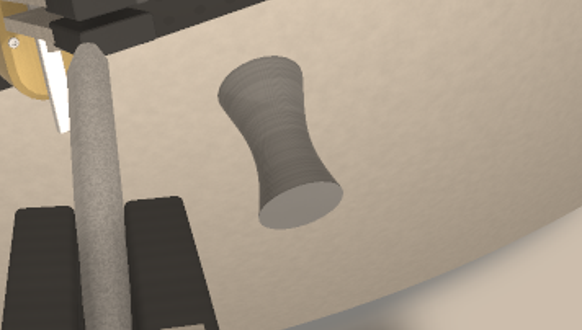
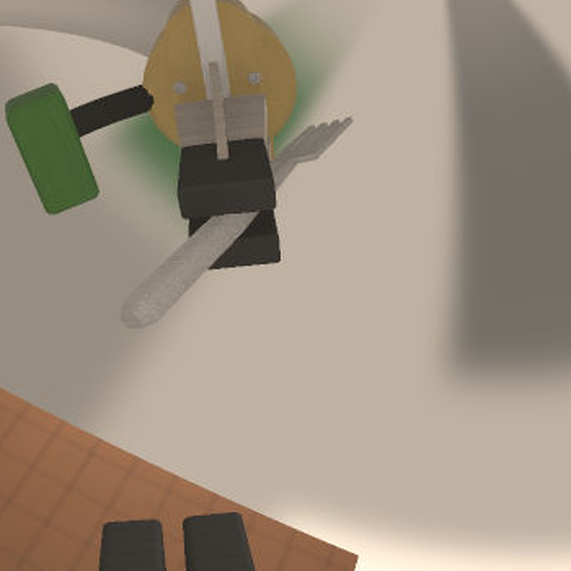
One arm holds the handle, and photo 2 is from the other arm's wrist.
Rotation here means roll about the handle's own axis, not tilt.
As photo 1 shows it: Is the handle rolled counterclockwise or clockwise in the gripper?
clockwise
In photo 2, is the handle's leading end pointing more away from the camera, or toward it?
toward
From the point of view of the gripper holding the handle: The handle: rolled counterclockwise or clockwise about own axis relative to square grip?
clockwise
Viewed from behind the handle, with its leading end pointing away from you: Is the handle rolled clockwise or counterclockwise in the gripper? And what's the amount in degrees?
clockwise, 19.1°
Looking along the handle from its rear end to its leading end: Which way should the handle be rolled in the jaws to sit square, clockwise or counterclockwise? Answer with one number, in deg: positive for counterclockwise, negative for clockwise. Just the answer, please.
19.1
